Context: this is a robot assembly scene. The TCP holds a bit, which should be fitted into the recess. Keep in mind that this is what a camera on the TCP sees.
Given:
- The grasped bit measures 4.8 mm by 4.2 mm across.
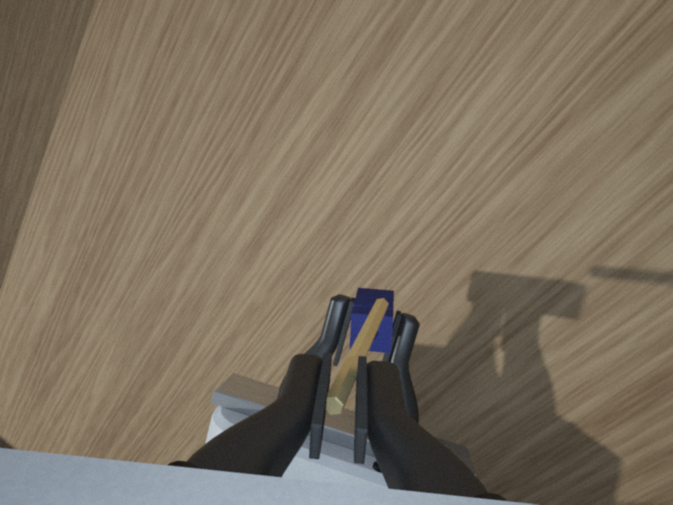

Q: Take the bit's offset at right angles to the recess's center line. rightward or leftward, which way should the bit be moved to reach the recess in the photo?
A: leftward
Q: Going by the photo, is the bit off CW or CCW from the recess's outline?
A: It's off 19° CCW.
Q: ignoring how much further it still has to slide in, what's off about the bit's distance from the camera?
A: it's too close
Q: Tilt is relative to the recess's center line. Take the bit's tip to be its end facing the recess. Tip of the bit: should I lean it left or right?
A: Left.
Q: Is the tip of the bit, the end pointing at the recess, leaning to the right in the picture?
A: Yes
